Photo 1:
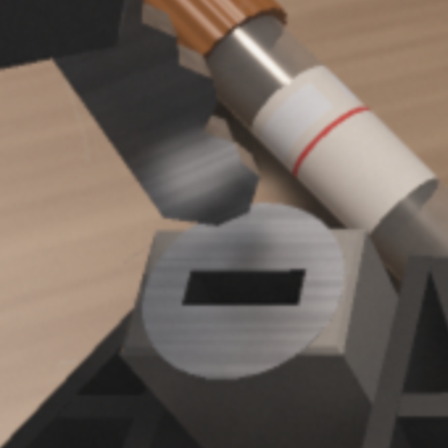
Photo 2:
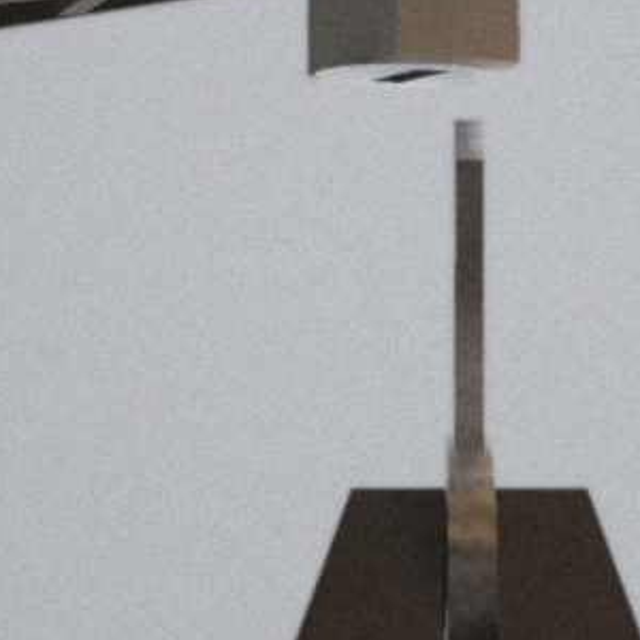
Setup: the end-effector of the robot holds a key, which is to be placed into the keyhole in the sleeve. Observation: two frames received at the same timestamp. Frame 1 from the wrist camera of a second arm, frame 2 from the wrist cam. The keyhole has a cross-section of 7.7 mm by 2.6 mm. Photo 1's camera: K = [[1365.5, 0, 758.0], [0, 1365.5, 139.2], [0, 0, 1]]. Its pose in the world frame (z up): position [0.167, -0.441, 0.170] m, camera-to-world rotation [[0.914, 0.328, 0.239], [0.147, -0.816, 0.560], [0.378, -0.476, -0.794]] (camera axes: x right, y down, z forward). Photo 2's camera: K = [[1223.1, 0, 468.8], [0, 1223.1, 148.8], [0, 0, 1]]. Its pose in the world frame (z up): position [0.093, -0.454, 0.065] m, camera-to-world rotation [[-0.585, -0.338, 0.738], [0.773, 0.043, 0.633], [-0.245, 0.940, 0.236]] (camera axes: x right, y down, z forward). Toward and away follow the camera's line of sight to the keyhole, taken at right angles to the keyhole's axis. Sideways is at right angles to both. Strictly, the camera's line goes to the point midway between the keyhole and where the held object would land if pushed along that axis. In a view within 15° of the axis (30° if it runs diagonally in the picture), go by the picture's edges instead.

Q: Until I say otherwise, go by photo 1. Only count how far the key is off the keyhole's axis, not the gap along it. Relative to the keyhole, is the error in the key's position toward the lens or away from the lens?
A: Away from the lens
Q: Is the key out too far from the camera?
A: Yes
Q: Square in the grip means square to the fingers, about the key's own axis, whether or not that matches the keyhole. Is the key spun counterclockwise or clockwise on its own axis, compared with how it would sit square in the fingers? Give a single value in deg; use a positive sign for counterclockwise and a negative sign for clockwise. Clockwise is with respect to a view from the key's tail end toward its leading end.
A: -2
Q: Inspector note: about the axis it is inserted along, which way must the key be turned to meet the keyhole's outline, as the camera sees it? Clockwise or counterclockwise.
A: clockwise
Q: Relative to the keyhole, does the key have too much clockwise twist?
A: No.
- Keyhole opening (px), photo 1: [244, 287]
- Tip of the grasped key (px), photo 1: [228, 208]
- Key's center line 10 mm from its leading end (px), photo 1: [174, 120]
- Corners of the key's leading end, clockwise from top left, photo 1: [208, 203], [239, 190], [248, 212], [217, 226]
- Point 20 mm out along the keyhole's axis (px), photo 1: [127, 109]
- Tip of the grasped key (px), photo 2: [468, 120]
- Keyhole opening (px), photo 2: [408, 75]
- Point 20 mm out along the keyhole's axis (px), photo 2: [407, 364]
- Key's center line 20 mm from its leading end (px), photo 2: [468, 406]
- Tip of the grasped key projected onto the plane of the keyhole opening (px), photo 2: [468, 78]
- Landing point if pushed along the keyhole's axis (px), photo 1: [243, 231]
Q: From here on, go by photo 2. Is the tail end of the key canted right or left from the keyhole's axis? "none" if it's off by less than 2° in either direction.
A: none
